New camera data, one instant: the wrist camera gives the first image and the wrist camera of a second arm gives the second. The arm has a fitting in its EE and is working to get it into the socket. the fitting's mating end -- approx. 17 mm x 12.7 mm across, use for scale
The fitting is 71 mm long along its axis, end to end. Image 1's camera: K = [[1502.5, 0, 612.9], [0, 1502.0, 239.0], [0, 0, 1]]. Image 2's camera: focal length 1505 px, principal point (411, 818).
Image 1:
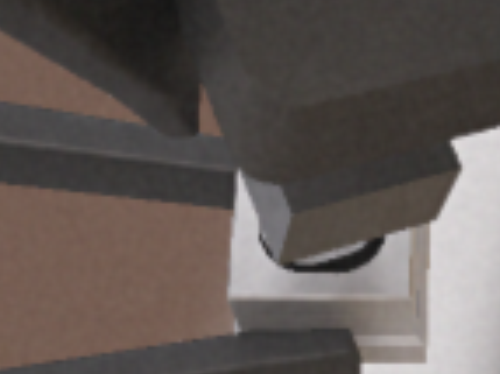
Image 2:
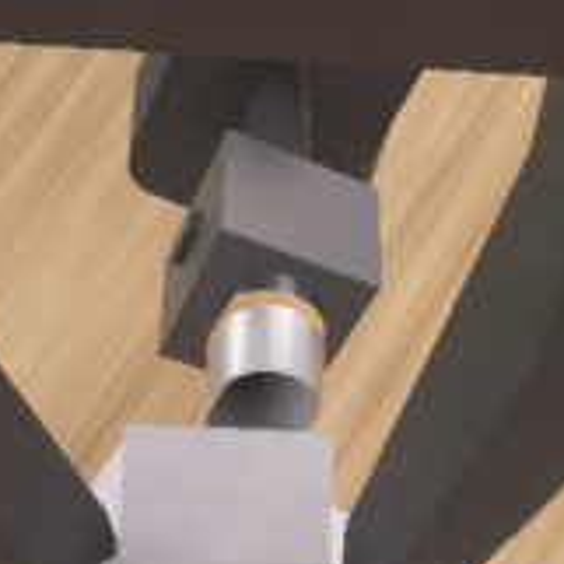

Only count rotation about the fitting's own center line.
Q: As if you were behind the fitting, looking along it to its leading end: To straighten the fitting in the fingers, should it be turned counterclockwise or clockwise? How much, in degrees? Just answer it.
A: clockwise, 23°
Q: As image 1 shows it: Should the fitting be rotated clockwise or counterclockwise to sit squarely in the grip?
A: clockwise
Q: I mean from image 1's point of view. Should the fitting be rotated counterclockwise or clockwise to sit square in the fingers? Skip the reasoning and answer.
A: clockwise
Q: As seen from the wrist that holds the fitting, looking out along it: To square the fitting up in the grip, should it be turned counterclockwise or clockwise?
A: clockwise
